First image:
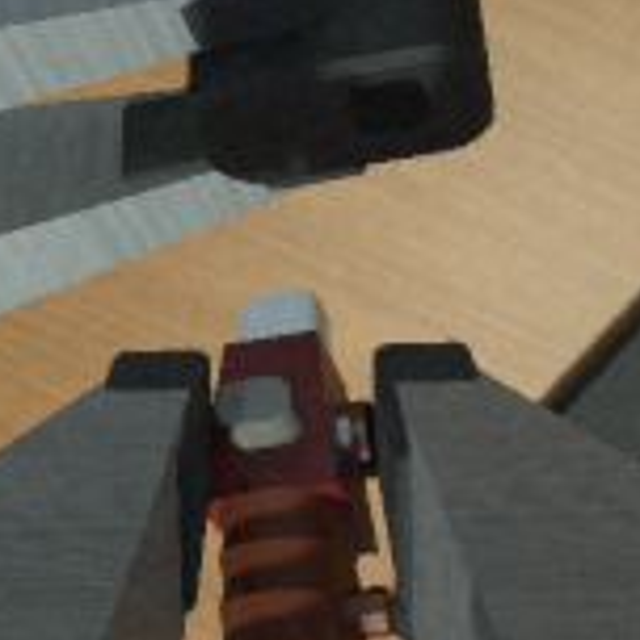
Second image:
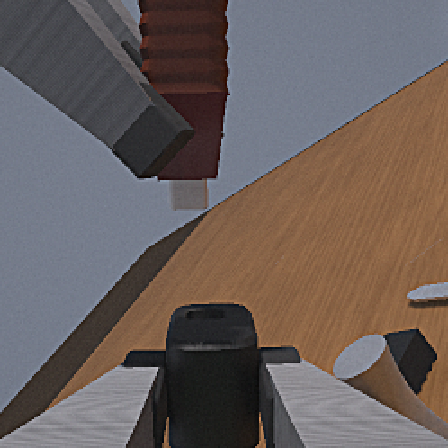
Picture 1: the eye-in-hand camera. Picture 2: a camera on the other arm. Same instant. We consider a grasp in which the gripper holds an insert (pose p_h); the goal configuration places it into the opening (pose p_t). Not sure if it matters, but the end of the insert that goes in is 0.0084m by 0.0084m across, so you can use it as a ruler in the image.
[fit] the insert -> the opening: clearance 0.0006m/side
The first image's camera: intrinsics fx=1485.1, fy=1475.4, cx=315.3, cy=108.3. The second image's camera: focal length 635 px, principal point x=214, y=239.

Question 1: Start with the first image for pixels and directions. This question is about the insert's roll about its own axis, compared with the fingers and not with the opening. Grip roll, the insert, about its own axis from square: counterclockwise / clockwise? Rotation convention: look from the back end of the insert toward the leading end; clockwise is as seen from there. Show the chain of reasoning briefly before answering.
Across its leading end, its midline runs from x=249, y=318 to x=321, y=306
Square in the fingers, that would run from x=247, y=313 to x=322, y=311
So it's rolled about 14° counterclockwise
Final answer: counterclockwise
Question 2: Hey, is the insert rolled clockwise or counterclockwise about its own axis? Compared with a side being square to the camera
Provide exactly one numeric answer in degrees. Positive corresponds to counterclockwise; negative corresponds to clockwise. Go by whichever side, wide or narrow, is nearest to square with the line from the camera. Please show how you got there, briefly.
Across its leading end, its midline runs from x=249, y=318 to x=321, y=306
Square to the camera, that would run from x=247, y=313 to x=322, y=311
So it's rolled about 14° counterclockwise
Final answer: 14
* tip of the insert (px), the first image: x=285, y=312
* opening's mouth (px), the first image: x=389, y=109
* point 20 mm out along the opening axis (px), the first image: x=401, y=252
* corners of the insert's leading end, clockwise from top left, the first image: x=238, y=299, x=312, y=287, x=330, y=324, x=259, y=335
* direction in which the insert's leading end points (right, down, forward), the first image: [-0.04, -0.78, 0.62]
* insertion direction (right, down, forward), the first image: [-0.03, -0.78, 0.62]
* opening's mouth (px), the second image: x=205, y=313
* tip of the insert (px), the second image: x=188, y=208
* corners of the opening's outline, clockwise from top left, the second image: x=186, y=309, x=224, y=308, x=225, y=318, x=185, y=319
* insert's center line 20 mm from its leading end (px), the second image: x=186, y=115
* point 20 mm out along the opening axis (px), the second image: x=203, y=232
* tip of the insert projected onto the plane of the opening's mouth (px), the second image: x=191, y=328
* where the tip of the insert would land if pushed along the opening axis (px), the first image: x=280, y=113
